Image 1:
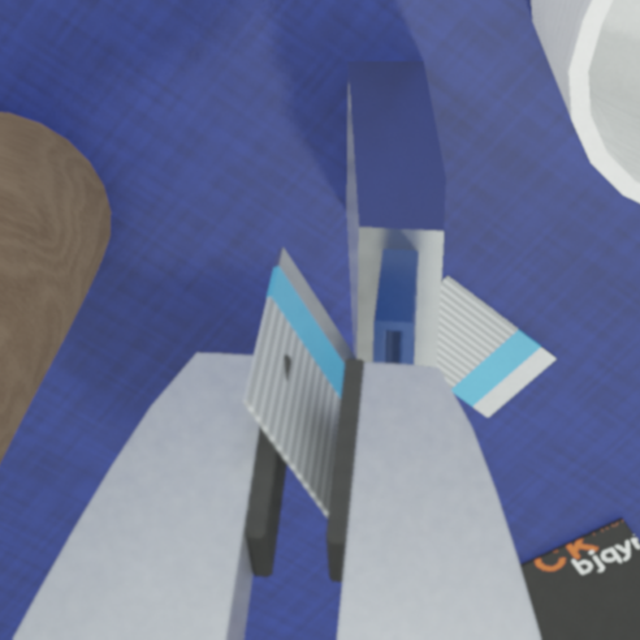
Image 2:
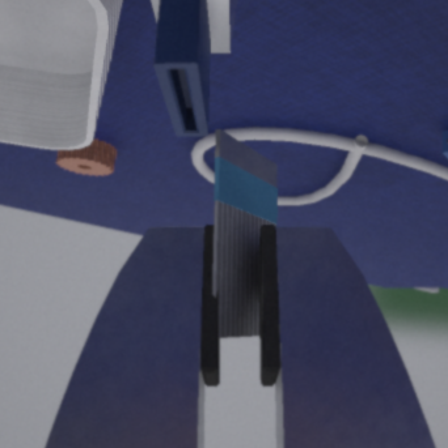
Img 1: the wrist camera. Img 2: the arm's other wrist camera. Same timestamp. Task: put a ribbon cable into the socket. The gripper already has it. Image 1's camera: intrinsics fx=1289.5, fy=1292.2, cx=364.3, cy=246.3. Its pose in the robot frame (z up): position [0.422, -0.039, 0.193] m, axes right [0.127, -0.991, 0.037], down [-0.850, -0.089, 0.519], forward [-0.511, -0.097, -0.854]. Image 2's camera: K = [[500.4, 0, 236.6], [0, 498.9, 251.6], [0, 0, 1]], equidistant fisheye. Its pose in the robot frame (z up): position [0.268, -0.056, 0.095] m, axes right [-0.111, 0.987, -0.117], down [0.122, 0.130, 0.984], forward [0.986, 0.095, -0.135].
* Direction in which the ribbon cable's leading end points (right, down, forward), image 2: [0.02, -0.99, 0.13]
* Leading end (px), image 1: (320, 308)
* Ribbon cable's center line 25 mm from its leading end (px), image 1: (296, 449)
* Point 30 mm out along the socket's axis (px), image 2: (178, 348)
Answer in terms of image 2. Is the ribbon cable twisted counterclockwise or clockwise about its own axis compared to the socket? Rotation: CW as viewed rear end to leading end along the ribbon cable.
Counterclockwise
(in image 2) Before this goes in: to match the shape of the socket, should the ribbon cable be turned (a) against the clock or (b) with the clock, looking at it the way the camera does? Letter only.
b
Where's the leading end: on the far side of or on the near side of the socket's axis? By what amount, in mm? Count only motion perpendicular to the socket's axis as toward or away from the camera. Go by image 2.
Far side, 12.8 mm
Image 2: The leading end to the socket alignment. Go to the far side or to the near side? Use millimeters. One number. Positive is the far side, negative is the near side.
-12.8
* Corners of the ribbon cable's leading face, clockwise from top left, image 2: (216, 130), (220, 129), (277, 164), (273, 165)
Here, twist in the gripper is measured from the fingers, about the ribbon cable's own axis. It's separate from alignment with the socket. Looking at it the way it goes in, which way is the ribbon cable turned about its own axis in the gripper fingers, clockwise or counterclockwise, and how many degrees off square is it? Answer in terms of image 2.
30° counterclockwise
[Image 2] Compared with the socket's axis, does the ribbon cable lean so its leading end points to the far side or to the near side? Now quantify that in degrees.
0°
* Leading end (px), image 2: (249, 148)
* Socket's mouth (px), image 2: (185, 105)
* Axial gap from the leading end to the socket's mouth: 1.2 mm
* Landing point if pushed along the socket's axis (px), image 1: (321, 302)
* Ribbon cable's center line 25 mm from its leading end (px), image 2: (247, 317)
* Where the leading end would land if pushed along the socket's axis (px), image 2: (249, 141)
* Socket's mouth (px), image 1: (391, 397)
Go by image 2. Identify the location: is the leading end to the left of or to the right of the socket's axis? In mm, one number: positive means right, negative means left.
9.0
